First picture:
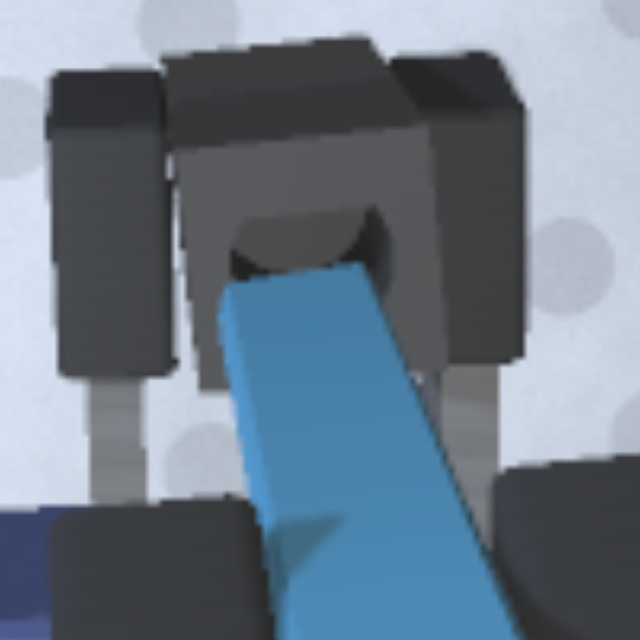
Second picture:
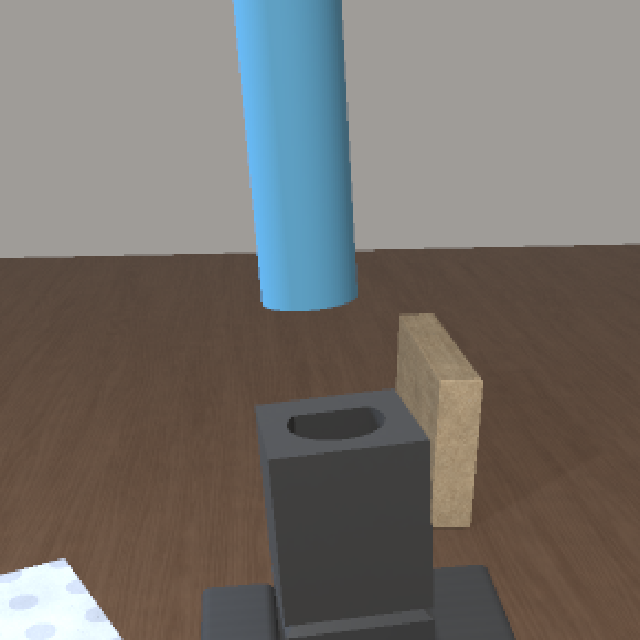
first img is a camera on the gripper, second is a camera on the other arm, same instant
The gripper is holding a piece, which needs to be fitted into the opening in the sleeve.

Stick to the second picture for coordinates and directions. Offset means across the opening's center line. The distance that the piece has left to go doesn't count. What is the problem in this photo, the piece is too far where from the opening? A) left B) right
A
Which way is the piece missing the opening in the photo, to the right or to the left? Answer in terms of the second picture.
It's missing it to the left.
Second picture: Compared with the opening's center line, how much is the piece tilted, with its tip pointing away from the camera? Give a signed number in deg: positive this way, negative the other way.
0
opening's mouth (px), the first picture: (313, 261)
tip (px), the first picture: (300, 317)
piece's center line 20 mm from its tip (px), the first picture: (333, 431)
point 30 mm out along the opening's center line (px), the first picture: (365, 414)
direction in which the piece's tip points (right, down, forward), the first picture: [0.01, -0.18, 0.98]
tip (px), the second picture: (309, 298)
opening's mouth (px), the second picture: (335, 421)
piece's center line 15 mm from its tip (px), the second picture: (296, 117)
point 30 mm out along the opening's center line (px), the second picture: (312, 73)
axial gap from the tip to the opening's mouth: 11.8 mm
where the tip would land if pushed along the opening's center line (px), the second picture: (319, 423)
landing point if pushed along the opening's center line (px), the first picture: (284, 264)
